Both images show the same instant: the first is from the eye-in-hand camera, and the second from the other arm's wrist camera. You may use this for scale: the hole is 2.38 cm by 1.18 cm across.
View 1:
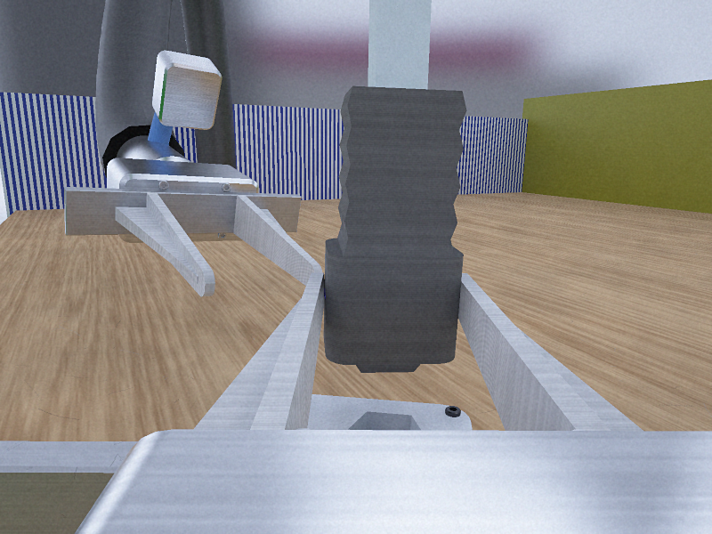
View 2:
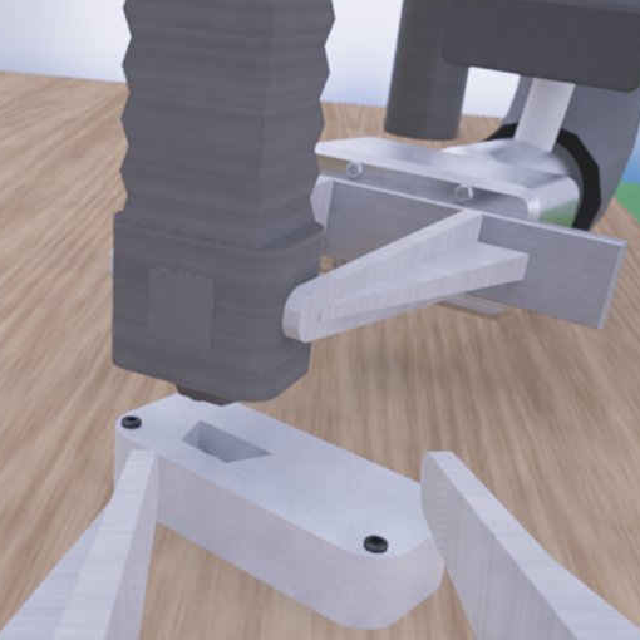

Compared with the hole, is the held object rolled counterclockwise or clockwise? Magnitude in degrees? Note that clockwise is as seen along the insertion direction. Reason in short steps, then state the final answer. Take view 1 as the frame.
Across its bottom, its midline runs from (360, 367) to (410, 366)
Matched to the hole, that would run from (360, 365) to (410, 369)
So it's rolled about 13° counterclockwise
So: 13° counterclockwise

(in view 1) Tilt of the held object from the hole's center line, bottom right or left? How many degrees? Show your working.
Bottom at (385, 367)
50 mm back along its center line: (393, 213)
If it were straight, that would be at (390, 213)
The difference has a component of 3.1 px right
At about 3.33 px/mm, that's 3.1 / 3.33 = 0.9 mm
Its rear end leans asin(0.9 / 50) = 1° that way, so its bottom points left
So: 1° left

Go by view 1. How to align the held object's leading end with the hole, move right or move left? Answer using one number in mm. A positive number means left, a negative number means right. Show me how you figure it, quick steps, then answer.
Bottom at (385, 367), hole at (387, 422)
Gap along the axis ≈ 15.7 mm
Pushed straight in, it lands at (384, 410)
Its miss has a component of 3.7 px left
Scale that way ≈ 3.09 px/mm
Offset = 3.7 / 3.09 = 1.2 mm
So: -1.2

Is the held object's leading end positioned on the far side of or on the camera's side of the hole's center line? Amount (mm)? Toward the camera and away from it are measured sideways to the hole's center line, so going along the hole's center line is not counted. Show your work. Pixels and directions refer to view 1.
View 1: bottom at (385, 367), hole at (387, 422)
View 2: bottom at (208, 395), hole at (219, 443)
Let g be the gap along the axis, d the offset away from view 1's camera, and s the offset to the right in view 1
s ≈ -1.2 mm
In view 1 it looks 17.2 mm out along the axis: 0.86 g + 0.51 d = 17.2
In view 2 it looks 10.8 mm out along the axis: 0.88 g - 0.38 d + 0.28 s = 10.8
Solving: g = 15.7 mm, d = 7.2 mm
So: 7.2 mm to the far side
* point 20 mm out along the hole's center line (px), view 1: (389, 364)
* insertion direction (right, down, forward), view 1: [-0.01, 0.97, 0.23]
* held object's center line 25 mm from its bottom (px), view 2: (215, 288)
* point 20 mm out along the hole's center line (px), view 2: (225, 367)
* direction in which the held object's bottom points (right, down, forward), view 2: [-0.06, 0.89, 0.45]
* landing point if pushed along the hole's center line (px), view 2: (204, 455)
